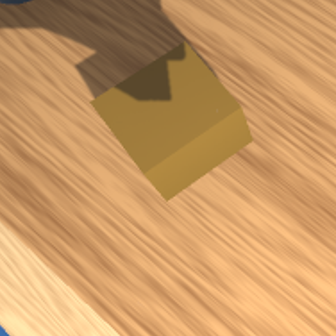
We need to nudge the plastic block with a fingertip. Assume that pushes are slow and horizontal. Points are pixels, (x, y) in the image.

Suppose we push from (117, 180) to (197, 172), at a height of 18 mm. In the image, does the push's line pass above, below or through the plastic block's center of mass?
Below it

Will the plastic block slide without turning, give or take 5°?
No.
